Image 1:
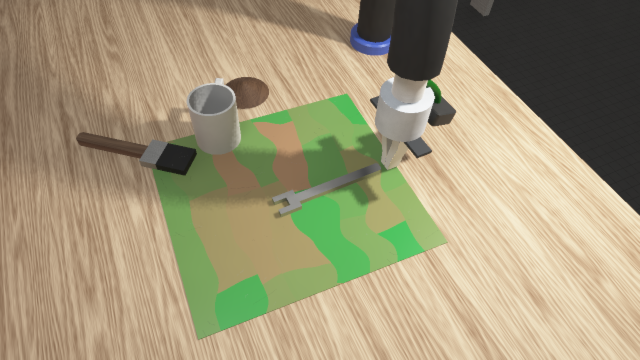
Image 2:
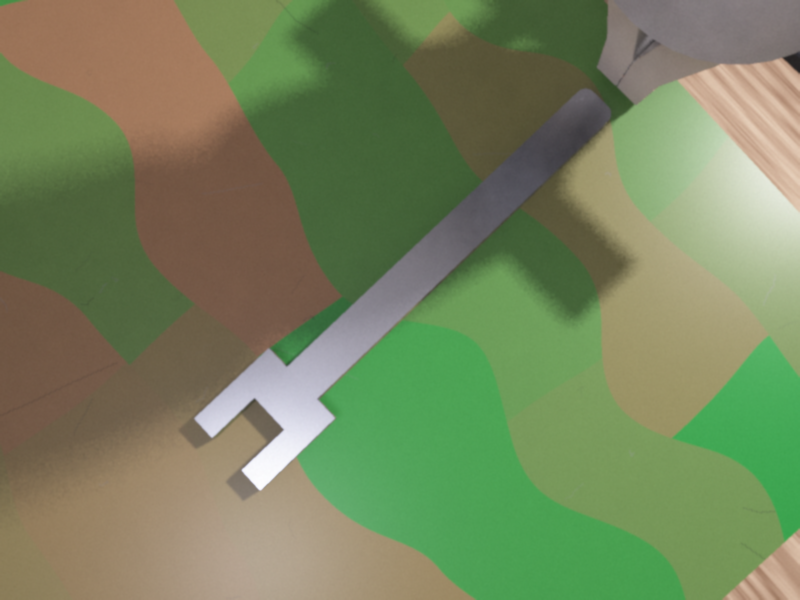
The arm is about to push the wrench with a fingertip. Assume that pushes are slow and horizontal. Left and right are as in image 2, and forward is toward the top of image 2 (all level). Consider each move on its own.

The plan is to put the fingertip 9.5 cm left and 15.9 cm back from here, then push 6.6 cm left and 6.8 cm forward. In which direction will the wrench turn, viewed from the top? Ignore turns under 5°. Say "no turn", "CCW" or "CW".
CW

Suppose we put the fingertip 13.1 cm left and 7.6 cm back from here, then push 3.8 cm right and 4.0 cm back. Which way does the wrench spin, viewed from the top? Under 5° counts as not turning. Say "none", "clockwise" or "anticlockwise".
anticlockwise

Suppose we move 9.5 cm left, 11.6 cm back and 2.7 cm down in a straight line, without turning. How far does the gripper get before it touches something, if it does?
About 0.9 cm

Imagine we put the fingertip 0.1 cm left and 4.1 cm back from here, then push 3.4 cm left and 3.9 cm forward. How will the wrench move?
It slides, and turns counterclockwise by about 20° (seen from above).

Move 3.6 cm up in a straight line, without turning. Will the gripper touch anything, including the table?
No.

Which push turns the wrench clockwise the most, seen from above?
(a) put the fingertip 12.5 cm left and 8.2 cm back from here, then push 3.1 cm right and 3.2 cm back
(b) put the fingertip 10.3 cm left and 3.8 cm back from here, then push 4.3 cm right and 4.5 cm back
(b)

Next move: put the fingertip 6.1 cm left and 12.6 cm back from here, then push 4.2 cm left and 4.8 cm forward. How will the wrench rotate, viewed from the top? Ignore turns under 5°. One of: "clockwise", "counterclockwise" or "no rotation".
clockwise

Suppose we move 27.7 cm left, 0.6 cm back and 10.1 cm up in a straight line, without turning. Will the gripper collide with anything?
No.

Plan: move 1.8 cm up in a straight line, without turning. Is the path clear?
Yes
